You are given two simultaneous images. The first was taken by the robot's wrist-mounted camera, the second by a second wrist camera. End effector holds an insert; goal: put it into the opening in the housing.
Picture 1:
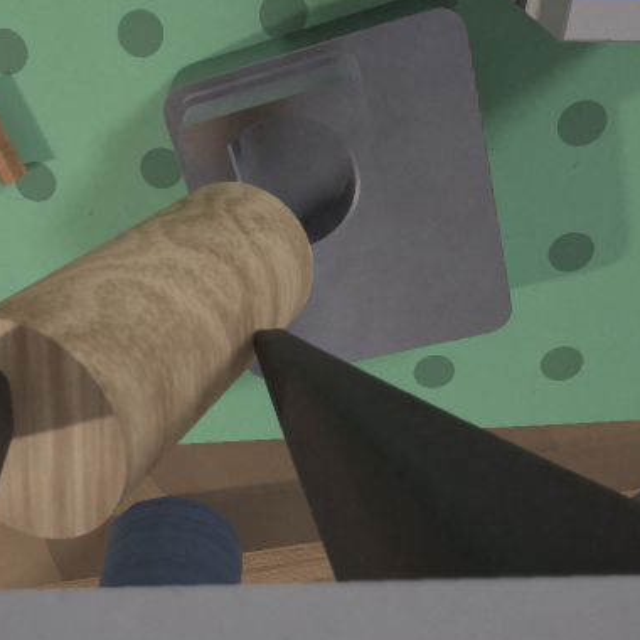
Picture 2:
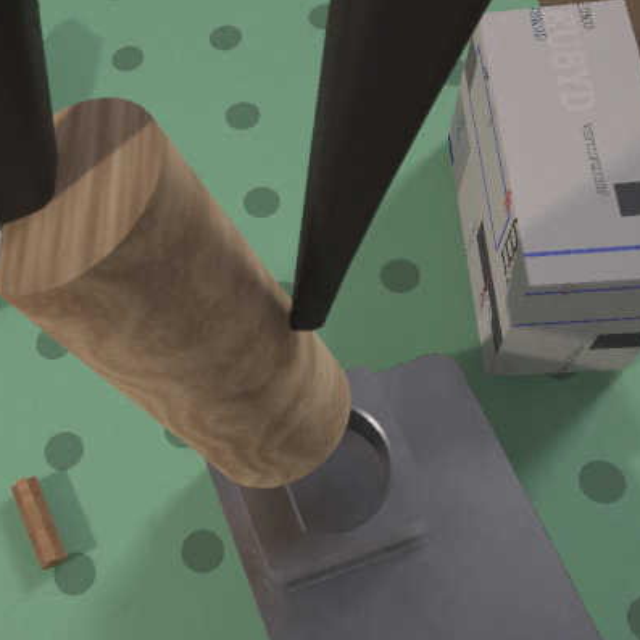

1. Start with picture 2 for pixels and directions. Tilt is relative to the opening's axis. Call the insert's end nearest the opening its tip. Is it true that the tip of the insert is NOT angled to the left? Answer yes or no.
yes
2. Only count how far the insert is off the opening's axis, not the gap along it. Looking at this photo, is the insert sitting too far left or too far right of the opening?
It's sitting too far left.
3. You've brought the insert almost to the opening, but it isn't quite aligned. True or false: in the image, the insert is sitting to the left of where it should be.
True
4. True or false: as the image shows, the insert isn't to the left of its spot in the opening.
False
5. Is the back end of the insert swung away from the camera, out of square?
Yes
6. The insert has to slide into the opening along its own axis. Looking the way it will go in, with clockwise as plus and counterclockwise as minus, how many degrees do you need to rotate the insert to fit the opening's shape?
-18°
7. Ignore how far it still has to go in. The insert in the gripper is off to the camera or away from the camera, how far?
To the camera, 1 mm.
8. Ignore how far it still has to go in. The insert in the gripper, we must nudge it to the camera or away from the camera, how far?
Away from the camera, 1 mm.
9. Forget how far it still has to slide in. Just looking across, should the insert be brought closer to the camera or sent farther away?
farther away
